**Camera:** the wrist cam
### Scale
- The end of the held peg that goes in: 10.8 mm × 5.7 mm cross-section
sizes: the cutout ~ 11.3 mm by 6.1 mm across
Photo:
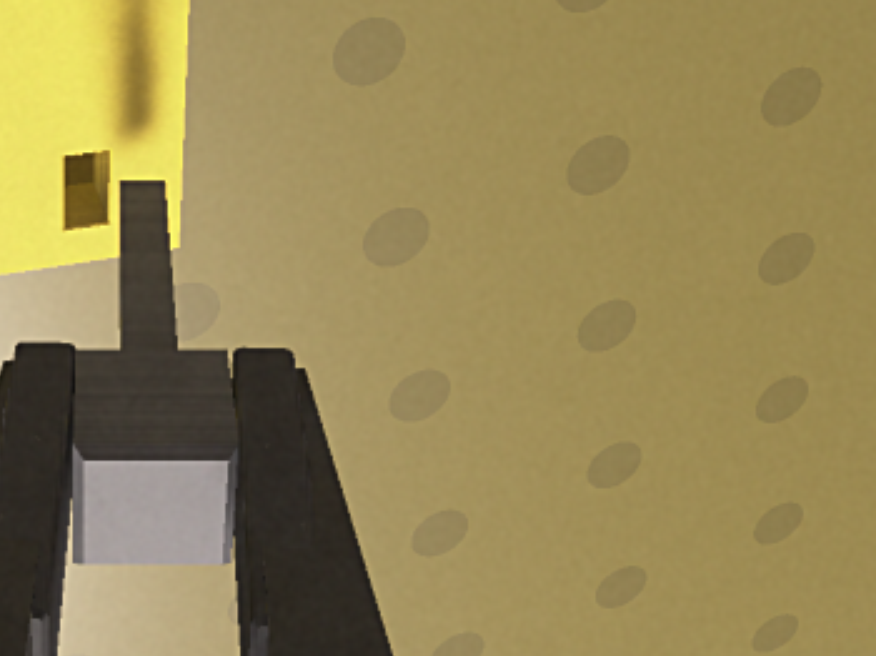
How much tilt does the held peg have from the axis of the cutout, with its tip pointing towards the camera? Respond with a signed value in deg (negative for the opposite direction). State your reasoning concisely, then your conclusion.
If it were straight, the held peg would be seen about 40° from end-on
It's seen about 36° from end-on
Its back end leans 40 - 36 = 4° closer to the camera, so its tip points farther from the camera
So: -4

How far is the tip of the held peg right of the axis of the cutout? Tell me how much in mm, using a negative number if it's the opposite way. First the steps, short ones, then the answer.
Tip at (141, 215), cutout at (87, 190)
Gap along the axis ≈ 8.4 mm
Pushed straight in, it lands at (124, 177)
Its miss has a component of 40.1 px right
Scale that way ≈ 7.71 px/mm
Offset = 40.1 / 7.71 = 5.2 mm
So: +5.2

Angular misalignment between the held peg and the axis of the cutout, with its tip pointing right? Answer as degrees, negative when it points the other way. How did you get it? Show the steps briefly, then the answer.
Tip at (141, 215)
30 mm back along its center line: (149, 390)
If it were straight, that would be at (216, 386)
The difference has a component of 63.8 px left
At about 9.63 px/mm, that's 63.8 / 9.63 = 6.6 mm
Its back end leans asin(6.6 / 30) = 13° that way, so its tip points right
So: +13

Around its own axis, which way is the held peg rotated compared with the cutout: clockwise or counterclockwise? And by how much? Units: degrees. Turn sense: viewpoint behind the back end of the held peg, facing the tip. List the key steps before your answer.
Across its tip, its midline runs from (118, 215) to (164, 215)
Matched to the cutout, that would run from (118, 215) to (164, 215)
So it's rolled about 0°
So: 0°
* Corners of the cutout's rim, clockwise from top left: (63, 157), (110, 150), (109, 222), (64, 229)
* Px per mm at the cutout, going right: 7.7
